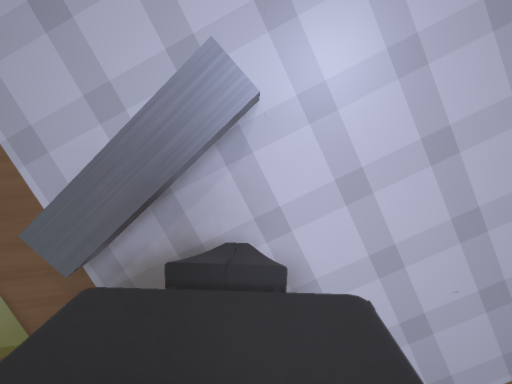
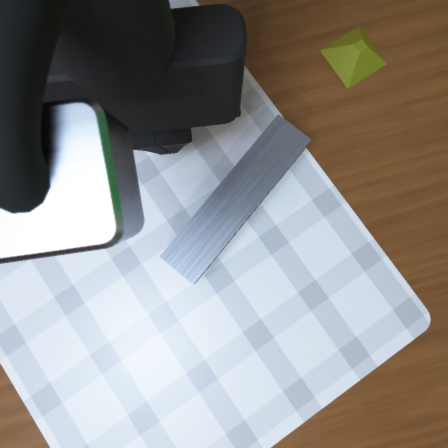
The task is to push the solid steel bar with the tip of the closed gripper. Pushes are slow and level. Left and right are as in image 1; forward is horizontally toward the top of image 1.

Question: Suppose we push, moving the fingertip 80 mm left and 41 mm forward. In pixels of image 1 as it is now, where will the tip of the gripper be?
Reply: [84, 175]

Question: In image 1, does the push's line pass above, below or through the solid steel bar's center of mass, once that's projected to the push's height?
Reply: Below it

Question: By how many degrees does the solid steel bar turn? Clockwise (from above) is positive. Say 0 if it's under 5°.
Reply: 36

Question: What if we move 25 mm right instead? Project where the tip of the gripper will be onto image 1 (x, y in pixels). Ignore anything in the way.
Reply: [283, 249]

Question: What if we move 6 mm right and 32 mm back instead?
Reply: [248, 301]
